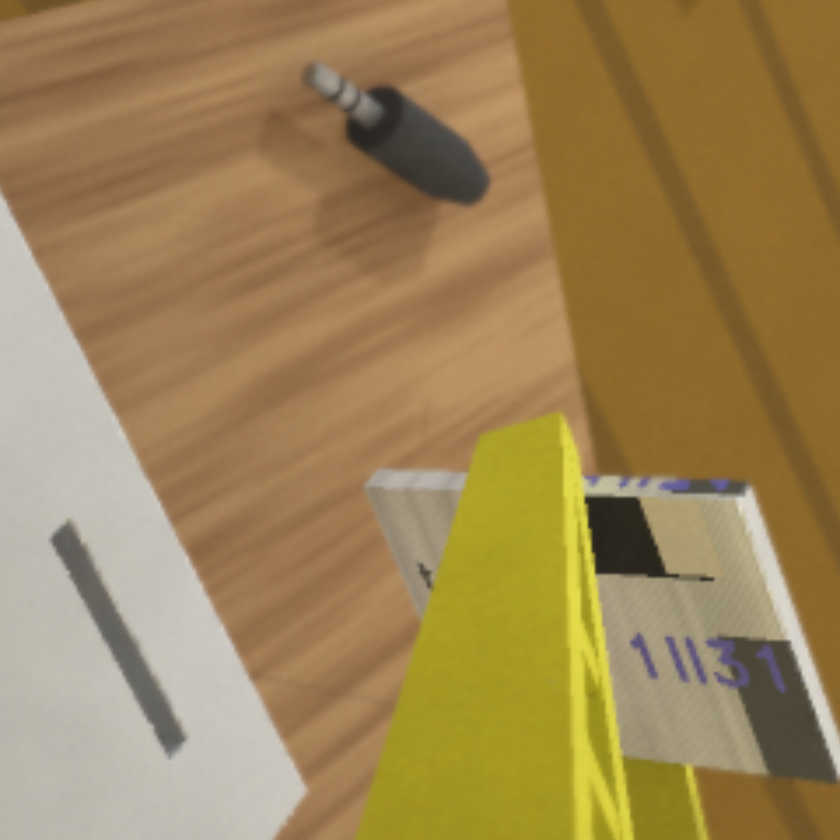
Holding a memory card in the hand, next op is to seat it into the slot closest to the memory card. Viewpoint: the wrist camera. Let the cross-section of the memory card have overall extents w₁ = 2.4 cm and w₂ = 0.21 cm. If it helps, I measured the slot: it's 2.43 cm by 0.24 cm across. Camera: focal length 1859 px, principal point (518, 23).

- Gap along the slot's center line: 30 mm
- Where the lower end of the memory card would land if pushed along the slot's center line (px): (151, 580)
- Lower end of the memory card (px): (423, 605)
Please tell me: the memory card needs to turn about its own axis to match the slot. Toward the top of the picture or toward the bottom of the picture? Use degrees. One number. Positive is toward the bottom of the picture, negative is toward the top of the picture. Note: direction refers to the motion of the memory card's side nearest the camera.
+2.4
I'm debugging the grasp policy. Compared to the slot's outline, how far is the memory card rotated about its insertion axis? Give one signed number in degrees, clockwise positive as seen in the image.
2.4°
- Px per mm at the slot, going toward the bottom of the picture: 12.6
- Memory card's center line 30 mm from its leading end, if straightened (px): (770, 636)
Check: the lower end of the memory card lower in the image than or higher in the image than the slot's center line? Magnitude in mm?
Higher, 5 mm
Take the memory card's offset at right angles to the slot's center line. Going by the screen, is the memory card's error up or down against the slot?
The error is up on the screen.
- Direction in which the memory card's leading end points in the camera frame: [-0.82, 0.11, 0.56]
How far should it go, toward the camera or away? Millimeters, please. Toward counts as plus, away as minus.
+2 mm
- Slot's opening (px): (122, 642)
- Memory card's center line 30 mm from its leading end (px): (769, 634)
